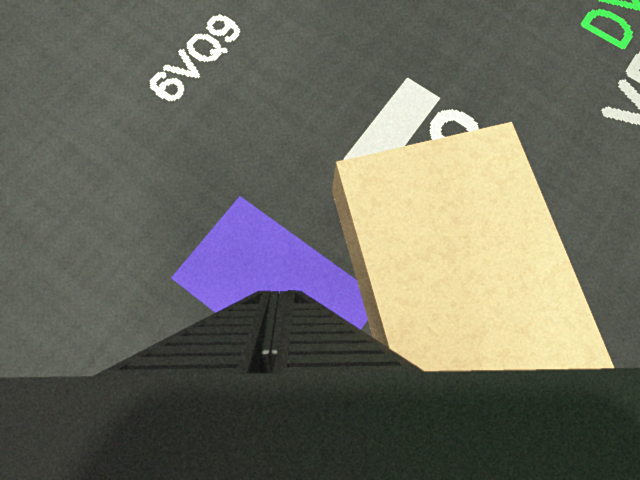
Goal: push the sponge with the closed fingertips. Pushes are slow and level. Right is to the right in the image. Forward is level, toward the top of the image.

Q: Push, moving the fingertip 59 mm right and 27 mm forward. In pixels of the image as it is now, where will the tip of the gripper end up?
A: [456, 218]

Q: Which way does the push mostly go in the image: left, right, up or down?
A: right

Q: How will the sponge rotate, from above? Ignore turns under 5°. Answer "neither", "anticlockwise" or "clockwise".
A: clockwise
